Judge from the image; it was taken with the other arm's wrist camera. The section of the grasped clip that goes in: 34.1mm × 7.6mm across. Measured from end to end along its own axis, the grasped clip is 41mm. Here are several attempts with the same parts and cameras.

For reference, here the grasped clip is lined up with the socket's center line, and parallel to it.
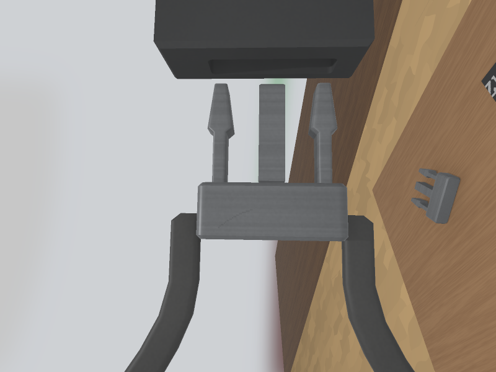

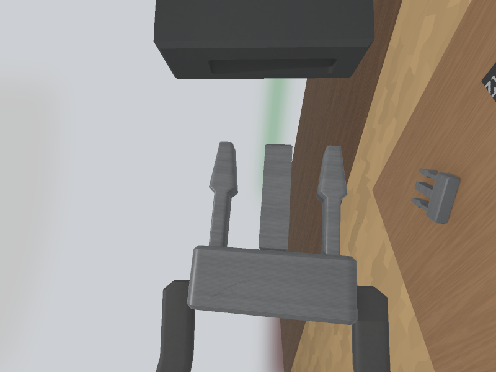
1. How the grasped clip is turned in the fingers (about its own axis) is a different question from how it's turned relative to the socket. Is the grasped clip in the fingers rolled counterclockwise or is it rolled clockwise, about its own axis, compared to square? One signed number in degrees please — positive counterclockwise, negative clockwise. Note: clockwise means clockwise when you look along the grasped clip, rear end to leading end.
0

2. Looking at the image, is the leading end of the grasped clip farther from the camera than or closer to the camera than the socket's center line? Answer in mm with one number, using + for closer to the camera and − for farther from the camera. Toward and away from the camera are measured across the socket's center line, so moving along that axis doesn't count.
+1.4
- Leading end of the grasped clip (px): x=278, y=149

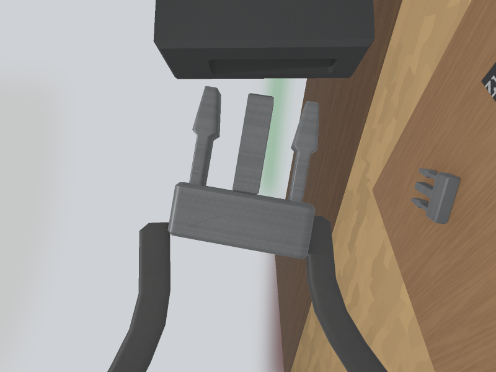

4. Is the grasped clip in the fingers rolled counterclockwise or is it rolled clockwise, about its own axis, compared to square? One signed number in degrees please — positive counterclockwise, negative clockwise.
+12

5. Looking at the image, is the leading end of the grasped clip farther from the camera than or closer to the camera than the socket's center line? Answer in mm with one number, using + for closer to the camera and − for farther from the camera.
0.0
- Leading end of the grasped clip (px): x=261, y=98

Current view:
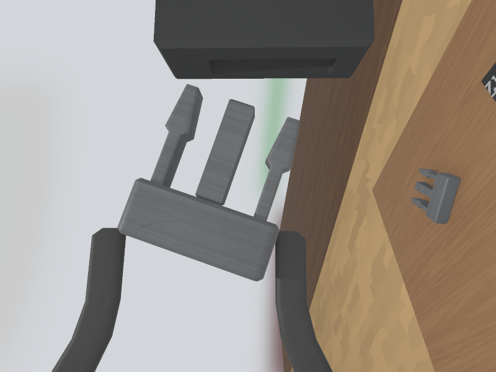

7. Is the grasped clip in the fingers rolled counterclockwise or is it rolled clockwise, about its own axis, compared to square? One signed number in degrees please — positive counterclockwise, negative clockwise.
+4

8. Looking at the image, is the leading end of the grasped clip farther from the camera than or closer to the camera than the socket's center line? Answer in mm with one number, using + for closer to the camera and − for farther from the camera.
+2.6
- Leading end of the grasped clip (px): x=243, y=107

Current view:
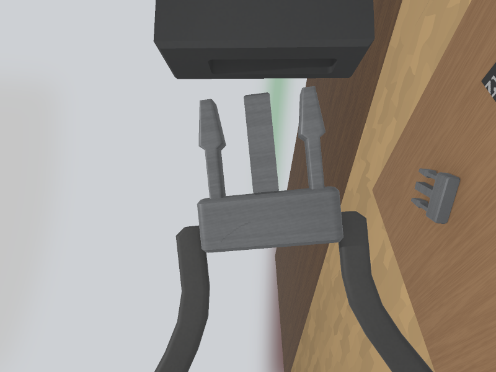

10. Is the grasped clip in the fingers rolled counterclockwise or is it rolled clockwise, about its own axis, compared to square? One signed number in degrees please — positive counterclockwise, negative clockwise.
+3

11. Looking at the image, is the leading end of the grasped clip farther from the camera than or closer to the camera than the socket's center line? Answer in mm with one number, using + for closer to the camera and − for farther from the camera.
+0.3
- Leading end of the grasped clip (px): x=257, y=96
